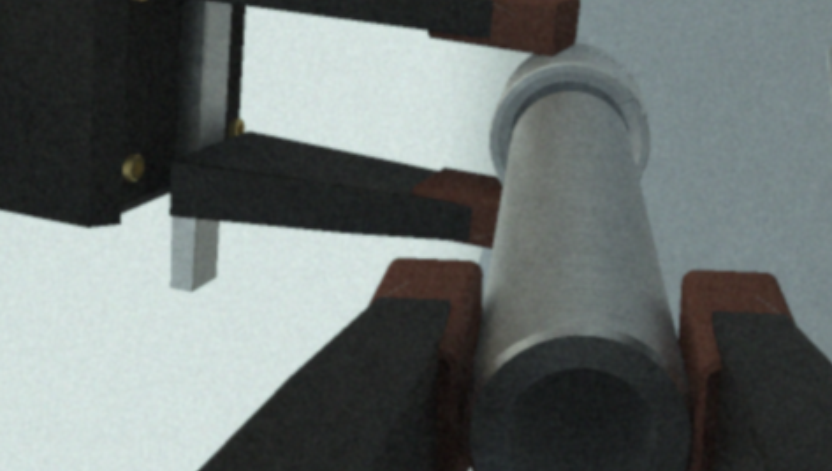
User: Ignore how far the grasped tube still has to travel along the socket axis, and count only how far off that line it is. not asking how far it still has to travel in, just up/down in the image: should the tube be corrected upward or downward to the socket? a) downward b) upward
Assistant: a

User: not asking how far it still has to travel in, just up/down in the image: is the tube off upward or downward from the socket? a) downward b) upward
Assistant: b

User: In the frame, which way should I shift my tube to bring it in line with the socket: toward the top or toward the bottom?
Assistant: bottom

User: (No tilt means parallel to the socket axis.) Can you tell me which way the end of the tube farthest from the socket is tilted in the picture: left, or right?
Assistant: Right

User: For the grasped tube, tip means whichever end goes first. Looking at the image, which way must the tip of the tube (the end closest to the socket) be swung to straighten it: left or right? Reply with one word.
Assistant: right

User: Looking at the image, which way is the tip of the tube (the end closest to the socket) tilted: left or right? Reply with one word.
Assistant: left
